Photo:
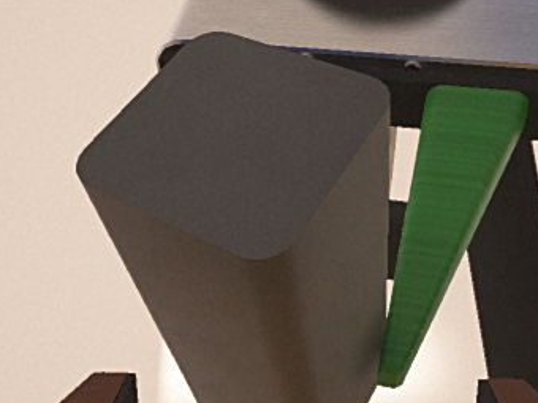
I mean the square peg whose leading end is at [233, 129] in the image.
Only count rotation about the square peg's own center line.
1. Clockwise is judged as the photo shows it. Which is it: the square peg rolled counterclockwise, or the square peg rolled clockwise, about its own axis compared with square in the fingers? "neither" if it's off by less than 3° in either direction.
clockwise

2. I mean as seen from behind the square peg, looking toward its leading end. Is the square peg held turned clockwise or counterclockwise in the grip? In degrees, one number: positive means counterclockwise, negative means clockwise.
17

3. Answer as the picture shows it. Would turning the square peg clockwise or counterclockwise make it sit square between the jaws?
counterclockwise

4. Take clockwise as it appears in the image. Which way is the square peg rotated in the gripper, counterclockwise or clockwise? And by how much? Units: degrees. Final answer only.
clockwise, 17°
